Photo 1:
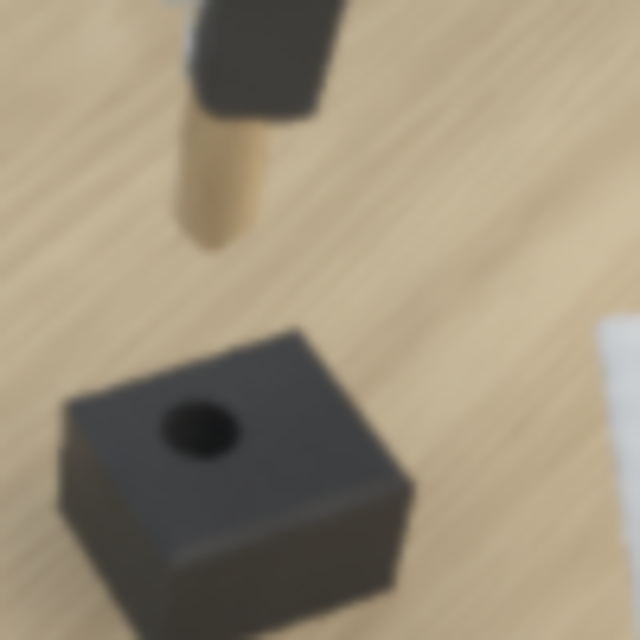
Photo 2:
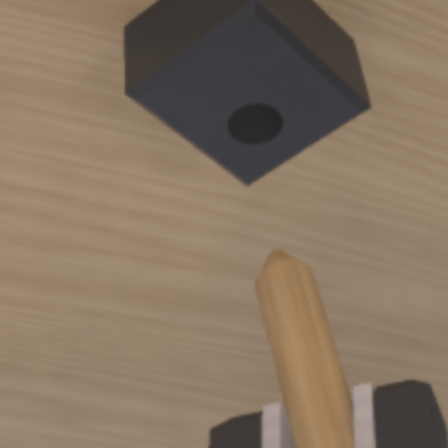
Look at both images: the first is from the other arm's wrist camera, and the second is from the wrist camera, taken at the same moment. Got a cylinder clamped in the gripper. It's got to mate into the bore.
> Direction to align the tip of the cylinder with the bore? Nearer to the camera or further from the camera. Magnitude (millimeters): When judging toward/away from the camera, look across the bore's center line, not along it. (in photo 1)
0 mm
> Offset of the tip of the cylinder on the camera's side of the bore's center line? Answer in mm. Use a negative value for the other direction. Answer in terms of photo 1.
0
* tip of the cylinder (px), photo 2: (277, 255)
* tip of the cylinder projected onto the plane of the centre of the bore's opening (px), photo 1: (187, 430)
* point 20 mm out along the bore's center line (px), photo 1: (219, 274)
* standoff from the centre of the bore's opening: 24 mm
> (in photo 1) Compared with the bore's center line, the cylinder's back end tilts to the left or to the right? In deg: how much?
right, 1°
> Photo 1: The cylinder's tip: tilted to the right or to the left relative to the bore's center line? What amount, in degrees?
left, 1°
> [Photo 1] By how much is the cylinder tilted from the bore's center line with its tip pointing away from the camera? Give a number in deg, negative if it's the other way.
5
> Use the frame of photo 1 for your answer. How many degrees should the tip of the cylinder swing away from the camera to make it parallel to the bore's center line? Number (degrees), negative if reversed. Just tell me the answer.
-5
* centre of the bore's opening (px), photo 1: (200, 429)
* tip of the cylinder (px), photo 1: (208, 245)
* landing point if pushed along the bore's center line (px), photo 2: (258, 130)
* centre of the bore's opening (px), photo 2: (255, 124)
